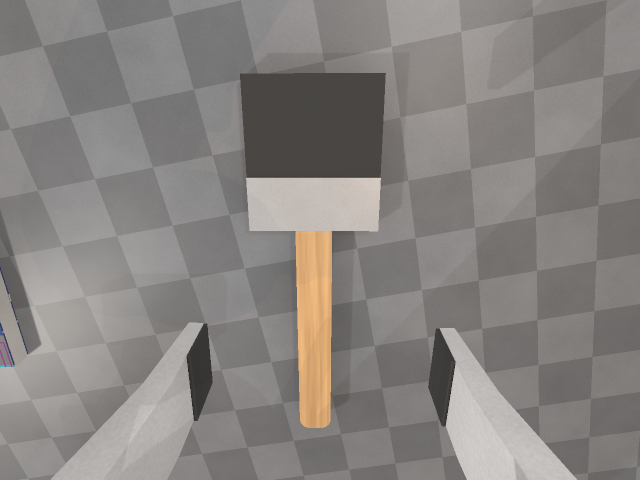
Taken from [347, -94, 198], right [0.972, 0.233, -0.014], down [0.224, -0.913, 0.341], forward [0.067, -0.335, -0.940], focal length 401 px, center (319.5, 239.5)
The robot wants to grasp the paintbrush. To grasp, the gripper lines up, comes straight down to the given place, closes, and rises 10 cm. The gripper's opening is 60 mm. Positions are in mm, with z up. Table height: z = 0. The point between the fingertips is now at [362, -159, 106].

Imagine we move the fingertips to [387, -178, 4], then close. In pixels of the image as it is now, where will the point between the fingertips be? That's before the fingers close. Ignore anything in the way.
[361, 278]

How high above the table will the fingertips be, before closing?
4 mm

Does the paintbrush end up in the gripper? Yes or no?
No
